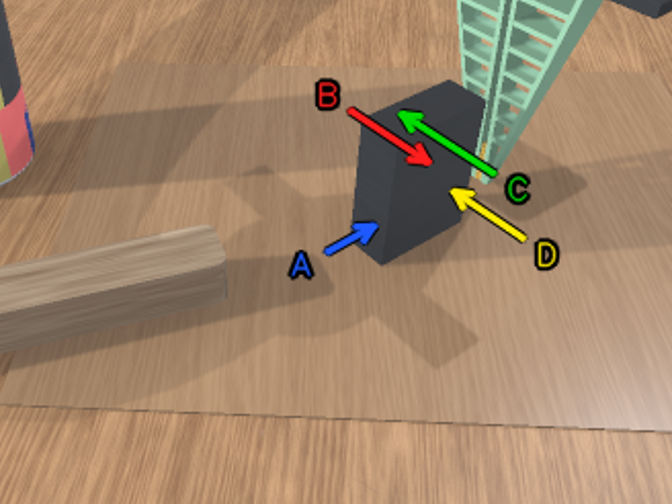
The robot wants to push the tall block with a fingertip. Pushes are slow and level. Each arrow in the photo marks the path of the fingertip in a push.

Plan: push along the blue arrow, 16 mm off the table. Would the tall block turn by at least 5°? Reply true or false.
false
